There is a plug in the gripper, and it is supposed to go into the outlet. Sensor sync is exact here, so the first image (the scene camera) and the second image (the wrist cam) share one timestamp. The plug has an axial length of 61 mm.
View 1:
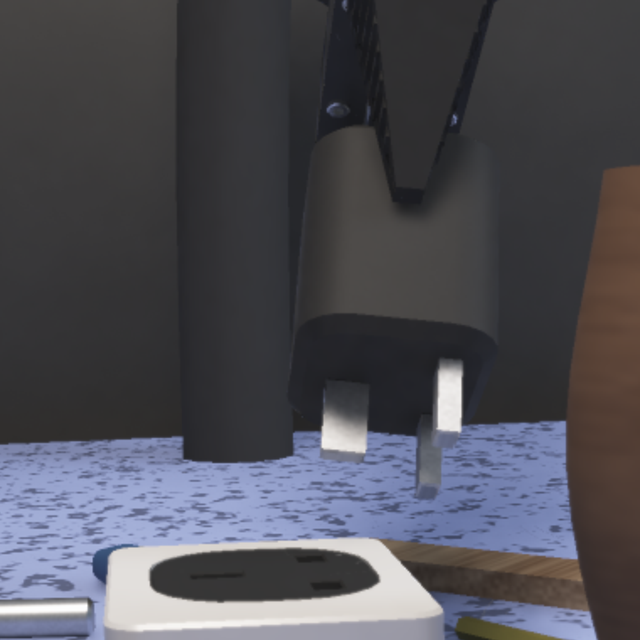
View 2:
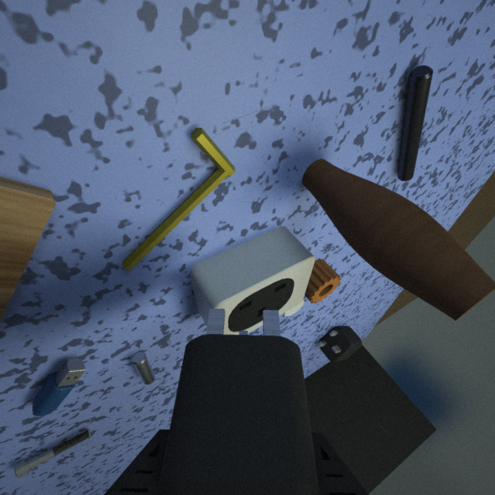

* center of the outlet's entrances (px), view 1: (261, 572)
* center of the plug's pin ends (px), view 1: (383, 462)
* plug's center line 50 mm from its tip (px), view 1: (394, 233)
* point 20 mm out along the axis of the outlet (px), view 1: (256, 453)
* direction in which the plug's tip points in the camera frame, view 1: [-0.12, 0.86, -0.50]
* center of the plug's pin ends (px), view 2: (243, 325)
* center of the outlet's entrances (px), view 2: (262, 306)
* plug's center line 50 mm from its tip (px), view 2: (239, 461)
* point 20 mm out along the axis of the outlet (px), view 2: (283, 335)
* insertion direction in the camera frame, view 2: [-0.52, -0.66, 0.54]
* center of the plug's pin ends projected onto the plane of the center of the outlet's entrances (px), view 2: (227, 299)
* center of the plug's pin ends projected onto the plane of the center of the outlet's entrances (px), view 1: (386, 543)
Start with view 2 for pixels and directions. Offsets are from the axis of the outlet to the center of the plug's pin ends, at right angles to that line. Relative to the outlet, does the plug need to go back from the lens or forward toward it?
Back from the lens, 29.8 mm.
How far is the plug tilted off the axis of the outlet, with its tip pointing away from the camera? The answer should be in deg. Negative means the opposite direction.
+20.6
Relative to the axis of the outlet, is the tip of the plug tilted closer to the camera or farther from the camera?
farther
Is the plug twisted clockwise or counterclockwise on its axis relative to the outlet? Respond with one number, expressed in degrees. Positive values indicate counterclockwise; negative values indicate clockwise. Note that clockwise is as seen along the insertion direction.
-3.0
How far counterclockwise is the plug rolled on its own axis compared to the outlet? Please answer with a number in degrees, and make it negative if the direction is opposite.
-3.0
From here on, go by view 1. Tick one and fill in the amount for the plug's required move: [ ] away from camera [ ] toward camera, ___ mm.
Toward camera, 23.9 mm
